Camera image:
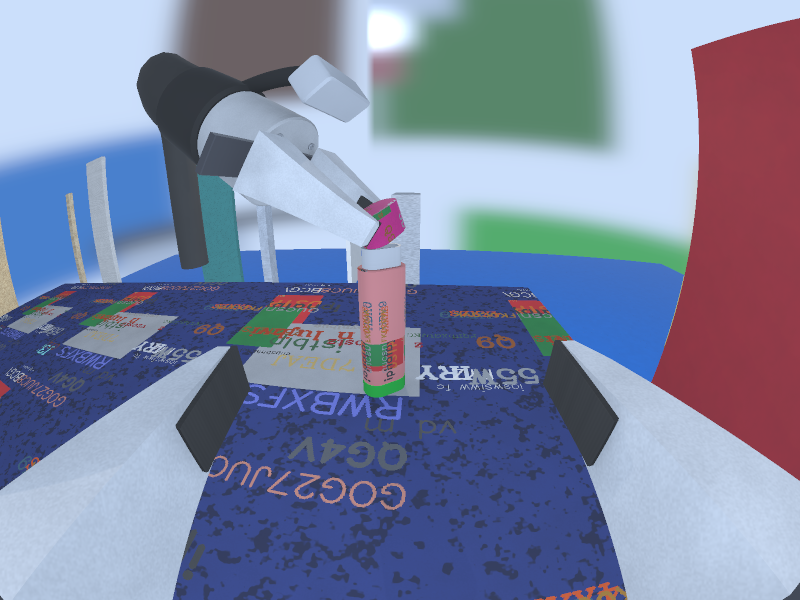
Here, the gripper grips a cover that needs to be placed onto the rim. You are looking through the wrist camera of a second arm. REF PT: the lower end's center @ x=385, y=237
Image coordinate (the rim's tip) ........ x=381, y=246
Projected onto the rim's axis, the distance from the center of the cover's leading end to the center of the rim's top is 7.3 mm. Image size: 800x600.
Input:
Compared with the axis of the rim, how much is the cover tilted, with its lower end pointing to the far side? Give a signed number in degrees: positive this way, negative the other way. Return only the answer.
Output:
11
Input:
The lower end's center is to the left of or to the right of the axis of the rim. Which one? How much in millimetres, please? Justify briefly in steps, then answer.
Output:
Lower end at x=385, y=237, rim at x=381, y=246
Gap along the axis ≈ 7.3 mm
Pushed straight on, it lands at x=385, y=249
Its miss has a component of 4.0 px right
Scale that way ≈ 1.71 px/mm
Offset = 4.0 / 1.71 = 2.3 mm
So: right, 2.3 mm
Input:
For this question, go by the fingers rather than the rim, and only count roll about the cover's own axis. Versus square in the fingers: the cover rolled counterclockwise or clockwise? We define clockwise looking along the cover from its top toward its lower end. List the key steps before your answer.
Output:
Across its lower end, its midline runs from x=369, y=249 to x=399, y=226
Square in the fingers, that would run from x=378, y=248 to x=391, y=227
So it's rolled about 23° clockwise
So: clockwise
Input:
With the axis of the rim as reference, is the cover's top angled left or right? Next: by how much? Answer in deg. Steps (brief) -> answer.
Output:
Lower end at x=385, y=237
10 mm back along its center line: x=379, y=221
If it were straight, that would be at x=384, y=219
The difference has a component of 5.5 px left
At about 1.81 px/mm, that's 5.5 / 1.81 = 3.0 mm
Its top leans asin(3.0 / 10) = 17° that way, so its lower end points right
So: left, 17°
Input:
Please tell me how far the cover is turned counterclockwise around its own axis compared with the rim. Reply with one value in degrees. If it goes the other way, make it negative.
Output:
20
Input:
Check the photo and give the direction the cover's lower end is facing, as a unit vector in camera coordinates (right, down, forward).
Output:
[0.31, 0.80, 0.52]
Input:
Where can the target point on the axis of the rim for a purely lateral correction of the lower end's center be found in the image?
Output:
x=381, y=234
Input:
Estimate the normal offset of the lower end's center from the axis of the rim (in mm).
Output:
10.5 mm
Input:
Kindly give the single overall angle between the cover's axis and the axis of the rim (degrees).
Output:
21°
